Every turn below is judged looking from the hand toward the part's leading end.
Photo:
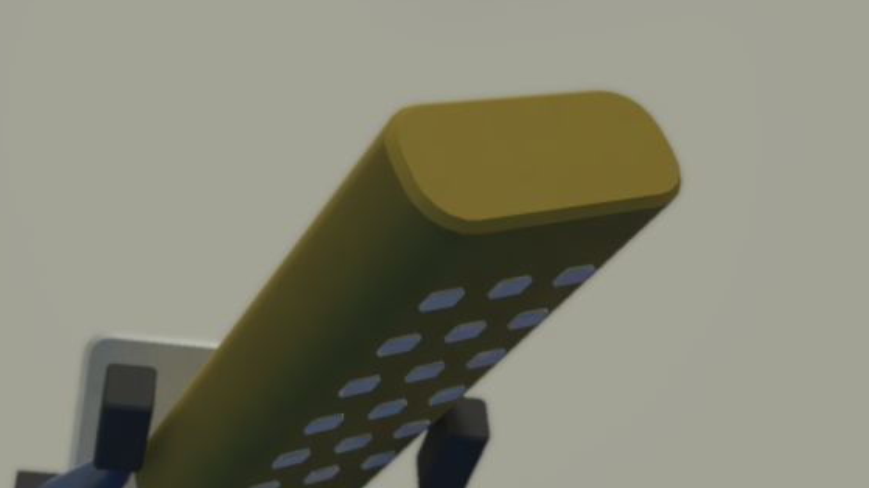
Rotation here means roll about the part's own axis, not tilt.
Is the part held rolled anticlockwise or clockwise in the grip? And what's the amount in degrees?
24 deg clockwise
